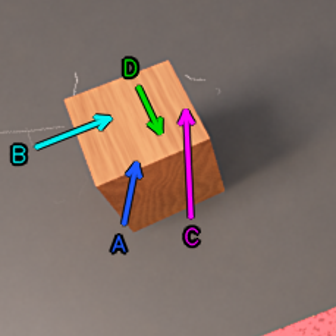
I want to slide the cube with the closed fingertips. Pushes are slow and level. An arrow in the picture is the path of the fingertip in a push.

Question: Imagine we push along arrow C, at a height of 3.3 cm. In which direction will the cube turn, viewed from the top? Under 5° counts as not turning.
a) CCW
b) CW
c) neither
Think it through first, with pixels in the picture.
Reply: The push goes from (190, 216) to (185, 111).
In the picture, it goes mostly up.
The center of mass is at (150, 148). Projected to the push's height, it's at (144, 137).
The push's line passes right of the center of mass.
Pushing up, right of the center of mass, turns it counterclockwise.
Answer: a
